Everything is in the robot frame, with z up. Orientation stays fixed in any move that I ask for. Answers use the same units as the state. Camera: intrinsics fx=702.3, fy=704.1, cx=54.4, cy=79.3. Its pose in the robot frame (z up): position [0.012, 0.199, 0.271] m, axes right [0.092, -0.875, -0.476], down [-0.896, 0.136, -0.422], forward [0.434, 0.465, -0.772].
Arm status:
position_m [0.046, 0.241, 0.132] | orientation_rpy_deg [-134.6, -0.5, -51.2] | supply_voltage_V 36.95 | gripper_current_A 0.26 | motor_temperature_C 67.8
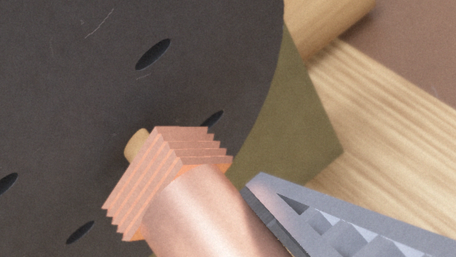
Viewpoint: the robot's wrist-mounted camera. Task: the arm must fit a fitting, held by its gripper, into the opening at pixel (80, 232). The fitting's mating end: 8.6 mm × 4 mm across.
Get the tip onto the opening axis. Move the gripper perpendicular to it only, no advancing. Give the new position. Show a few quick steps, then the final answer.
Now at [0.046, 0.241, 0.132]
Move by [-0.016, 0.020, -0.016]
x: 0.046 - 0.016 = 0.030
y: 0.241 + 0.020 = 0.261
z: 0.132 - 0.016 = 0.116
=> [0.030, 0.261, 0.116]
